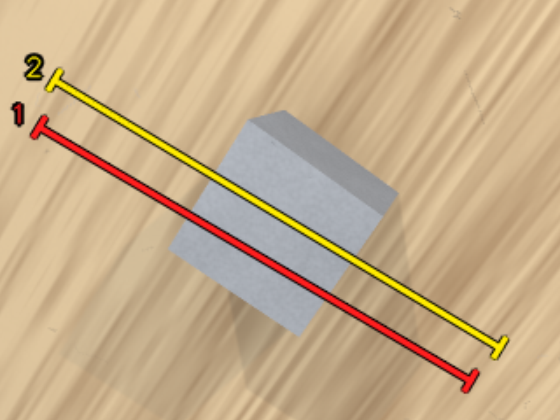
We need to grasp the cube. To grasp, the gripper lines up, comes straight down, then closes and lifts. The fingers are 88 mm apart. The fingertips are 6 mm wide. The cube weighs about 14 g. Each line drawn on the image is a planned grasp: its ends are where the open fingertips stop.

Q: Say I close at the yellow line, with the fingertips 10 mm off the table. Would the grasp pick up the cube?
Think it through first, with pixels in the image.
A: Open fingertips: (54, 80) and (499, 347)
Way in: clear.
The fingers overlap it by 15 mm from their tips.
Width at the pads: 24 mm
Once gripped, the pads press on it head-on.
Weight: about 14 g
Center of mass: (291, 219), 2 mm horizontally from the middle of where it's gripped
The pads can hold that.
Answer: Yes
